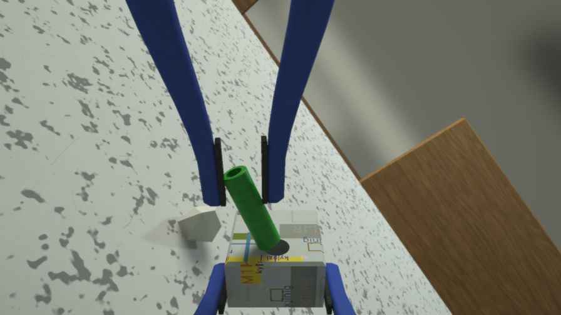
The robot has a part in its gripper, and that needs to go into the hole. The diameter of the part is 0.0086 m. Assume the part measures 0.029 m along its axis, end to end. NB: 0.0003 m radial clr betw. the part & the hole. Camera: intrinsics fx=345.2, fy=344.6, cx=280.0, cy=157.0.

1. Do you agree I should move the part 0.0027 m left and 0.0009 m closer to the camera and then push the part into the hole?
No. That move goes the wrong way. Swing the part's tail end 22° right, pivoting on its tip. Move the part 0.0027 m right and 0.0009 m closer to the camera. Then slide it straight in.
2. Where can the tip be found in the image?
(268, 241)
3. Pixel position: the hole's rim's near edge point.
(276, 255)
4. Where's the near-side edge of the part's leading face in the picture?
(268, 249)
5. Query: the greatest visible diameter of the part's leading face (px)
25
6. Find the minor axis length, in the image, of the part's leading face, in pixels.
14
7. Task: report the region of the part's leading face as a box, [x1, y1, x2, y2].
[257, 233, 280, 250]
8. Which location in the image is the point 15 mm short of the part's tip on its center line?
(251, 208)
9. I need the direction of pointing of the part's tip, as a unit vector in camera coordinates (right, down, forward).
[0.37, 0.84, 0.39]
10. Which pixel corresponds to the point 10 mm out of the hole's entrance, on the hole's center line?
(276, 223)
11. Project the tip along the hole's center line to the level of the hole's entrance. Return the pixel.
(269, 245)
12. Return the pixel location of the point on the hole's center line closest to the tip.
(276, 243)
